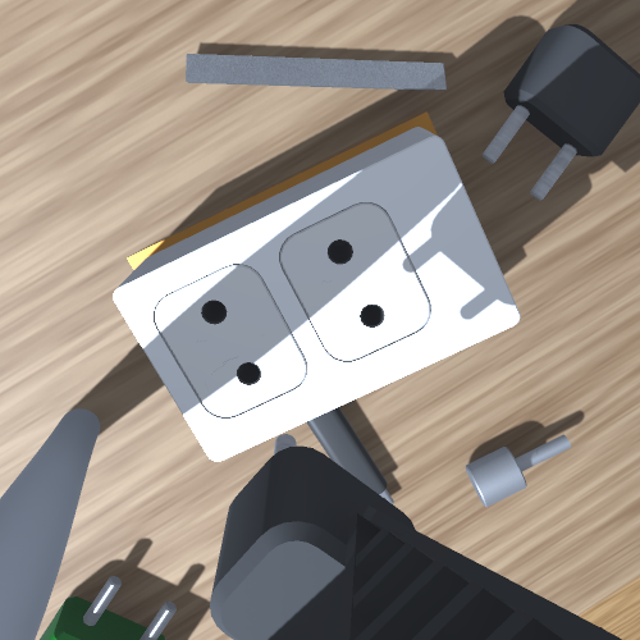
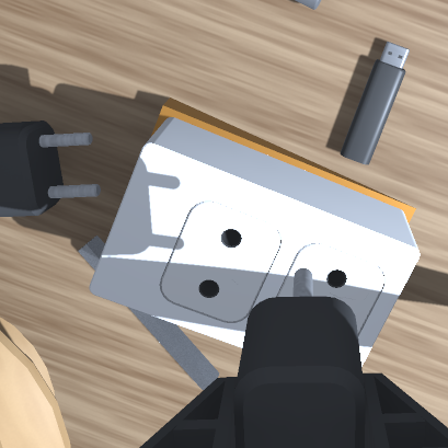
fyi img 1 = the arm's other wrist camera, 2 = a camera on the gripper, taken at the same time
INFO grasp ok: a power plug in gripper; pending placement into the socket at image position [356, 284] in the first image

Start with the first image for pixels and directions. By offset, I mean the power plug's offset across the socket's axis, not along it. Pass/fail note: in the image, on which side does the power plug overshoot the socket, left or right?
Left

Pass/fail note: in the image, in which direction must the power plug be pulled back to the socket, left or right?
Right

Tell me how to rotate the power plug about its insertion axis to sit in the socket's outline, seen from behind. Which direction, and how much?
Clockwise, 24 degrees

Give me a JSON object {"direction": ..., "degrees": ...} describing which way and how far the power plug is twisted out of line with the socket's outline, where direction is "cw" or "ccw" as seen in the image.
{"direction": "ccw", "degrees": 24}

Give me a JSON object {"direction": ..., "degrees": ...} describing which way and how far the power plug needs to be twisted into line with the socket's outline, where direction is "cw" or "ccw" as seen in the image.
{"direction": "cw", "degrees": 24}

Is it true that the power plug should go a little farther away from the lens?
No
